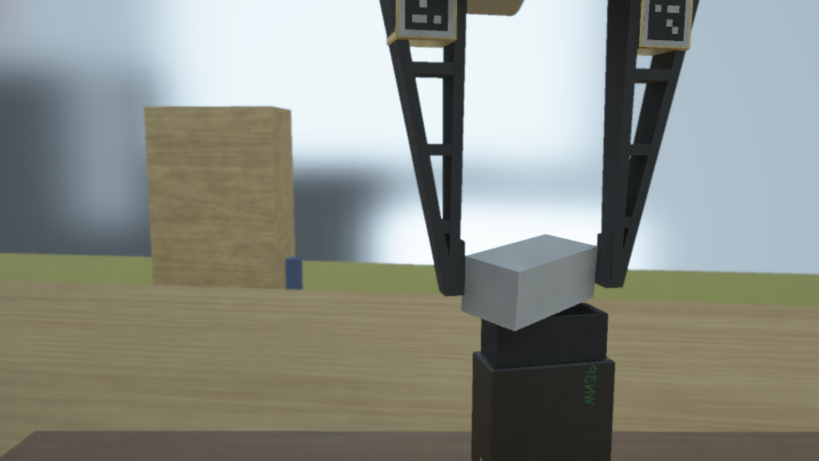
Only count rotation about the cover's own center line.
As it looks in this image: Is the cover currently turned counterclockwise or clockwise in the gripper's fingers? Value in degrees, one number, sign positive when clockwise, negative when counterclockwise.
-32
